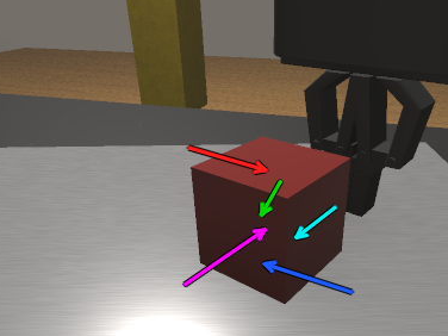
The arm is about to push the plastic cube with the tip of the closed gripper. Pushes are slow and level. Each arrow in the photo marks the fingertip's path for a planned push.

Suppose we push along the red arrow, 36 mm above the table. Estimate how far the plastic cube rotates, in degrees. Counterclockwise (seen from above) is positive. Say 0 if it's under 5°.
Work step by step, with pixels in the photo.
The push goes from (189, 147) to (265, 170).
In the photo, it goes mostly right.
The center of mass is at (272, 212). Projected to the push's height, it's at (272, 189).
The push's line passes above the center of mass.
Pushing right, above the center of mass, turns it clockwise.
Answer: -16
